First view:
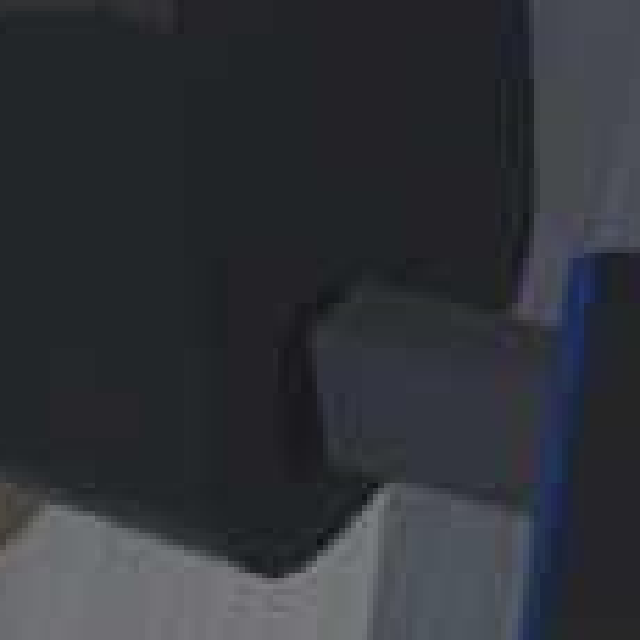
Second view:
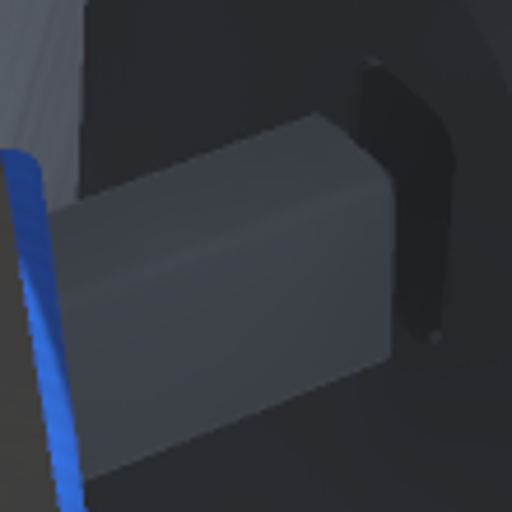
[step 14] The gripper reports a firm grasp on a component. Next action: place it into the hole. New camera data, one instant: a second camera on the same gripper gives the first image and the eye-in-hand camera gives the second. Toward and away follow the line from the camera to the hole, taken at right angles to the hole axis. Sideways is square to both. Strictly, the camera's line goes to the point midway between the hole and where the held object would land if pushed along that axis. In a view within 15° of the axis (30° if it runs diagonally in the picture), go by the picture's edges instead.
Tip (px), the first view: (342, 370)
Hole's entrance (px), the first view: (319, 379)
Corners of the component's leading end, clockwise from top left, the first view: (303, 327), (361, 273), (380, 411), (324, 469)
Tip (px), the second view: (360, 232)
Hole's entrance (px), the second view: (397, 200)
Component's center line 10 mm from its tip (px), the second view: (115, 327)
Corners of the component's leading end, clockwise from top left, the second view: (320, 101), (402, 174), (400, 365), (321, 287)
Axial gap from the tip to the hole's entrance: 1 mm
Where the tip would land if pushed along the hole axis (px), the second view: (395, 222)
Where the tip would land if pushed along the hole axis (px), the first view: (317, 363)

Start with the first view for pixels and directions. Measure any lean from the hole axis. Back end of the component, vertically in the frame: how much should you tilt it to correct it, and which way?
2°, down

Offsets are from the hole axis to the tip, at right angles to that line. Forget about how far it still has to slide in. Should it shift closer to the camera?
No

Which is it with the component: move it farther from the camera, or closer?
Move it farther from the camera, 1 mm.

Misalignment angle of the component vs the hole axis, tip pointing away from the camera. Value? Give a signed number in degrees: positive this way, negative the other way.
+4

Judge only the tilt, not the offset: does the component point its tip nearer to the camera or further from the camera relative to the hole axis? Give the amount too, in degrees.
4° further

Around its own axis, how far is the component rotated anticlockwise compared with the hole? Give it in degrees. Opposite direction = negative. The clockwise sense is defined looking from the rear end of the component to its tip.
0

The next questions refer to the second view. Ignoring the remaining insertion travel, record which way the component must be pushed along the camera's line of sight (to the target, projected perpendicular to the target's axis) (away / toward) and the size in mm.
Toward, 1 mm
